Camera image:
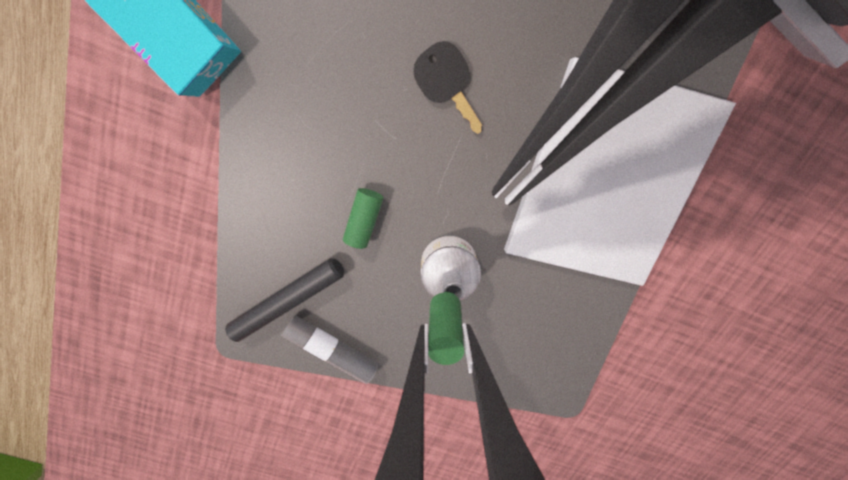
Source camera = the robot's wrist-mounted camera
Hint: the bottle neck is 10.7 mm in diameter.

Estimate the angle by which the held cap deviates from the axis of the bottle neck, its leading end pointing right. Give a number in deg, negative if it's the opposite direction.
+3
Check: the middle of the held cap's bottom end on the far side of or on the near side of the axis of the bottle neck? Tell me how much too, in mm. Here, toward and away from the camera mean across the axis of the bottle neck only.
far side, 2 mm
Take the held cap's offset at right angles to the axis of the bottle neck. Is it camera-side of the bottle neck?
No.
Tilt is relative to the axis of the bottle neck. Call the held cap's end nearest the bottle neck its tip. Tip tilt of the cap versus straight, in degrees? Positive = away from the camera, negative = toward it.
-6°
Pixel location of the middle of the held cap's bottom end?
[445, 304]
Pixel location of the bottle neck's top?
[453, 293]
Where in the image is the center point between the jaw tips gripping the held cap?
[445, 327]
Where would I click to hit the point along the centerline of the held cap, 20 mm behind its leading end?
[445, 332]
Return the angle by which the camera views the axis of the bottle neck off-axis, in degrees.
28°
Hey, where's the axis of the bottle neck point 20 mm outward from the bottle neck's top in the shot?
[456, 314]
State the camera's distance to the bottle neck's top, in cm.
18.3 cm
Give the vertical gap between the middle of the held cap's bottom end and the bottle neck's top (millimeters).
8 mm
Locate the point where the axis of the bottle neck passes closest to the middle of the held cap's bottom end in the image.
[454, 301]
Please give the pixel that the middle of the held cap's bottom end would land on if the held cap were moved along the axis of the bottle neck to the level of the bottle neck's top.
[444, 296]
